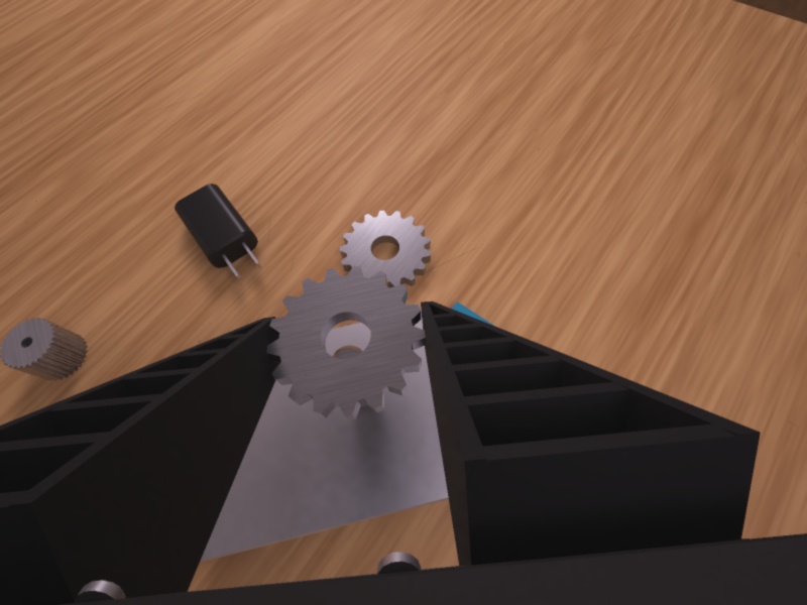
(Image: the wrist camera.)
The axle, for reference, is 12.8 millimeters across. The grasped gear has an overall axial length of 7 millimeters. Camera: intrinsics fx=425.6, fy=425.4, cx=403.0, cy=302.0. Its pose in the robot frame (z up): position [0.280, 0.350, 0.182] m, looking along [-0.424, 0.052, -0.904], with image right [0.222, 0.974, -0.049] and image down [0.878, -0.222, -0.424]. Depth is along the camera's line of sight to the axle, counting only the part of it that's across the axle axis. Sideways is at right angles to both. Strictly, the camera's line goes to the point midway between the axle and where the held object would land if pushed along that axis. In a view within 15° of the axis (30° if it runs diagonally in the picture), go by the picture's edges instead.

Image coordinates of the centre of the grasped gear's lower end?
(349, 342)
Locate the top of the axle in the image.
(347, 361)
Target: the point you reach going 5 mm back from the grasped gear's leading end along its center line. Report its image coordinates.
(346, 337)
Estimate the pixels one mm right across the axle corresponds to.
2.9
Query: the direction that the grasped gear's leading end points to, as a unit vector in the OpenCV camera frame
[0.05, 0.42, 0.90]
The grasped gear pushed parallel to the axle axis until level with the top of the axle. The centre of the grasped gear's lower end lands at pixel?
(352, 348)
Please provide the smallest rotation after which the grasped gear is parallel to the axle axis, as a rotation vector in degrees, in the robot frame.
[0, 0, 0]
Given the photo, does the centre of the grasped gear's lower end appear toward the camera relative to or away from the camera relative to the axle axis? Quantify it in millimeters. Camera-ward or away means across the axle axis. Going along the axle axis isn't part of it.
away, 3.5 mm
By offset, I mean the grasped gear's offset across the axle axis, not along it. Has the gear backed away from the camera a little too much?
Yes
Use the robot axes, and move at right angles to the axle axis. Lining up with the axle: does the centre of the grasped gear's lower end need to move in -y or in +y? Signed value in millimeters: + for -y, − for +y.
+2.3
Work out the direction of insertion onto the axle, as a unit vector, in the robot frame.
[0.00, 0.00, -1.00]
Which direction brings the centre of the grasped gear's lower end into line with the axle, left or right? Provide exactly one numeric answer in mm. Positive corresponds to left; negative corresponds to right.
+3.4
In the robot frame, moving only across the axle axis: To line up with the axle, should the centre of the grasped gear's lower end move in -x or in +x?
+x
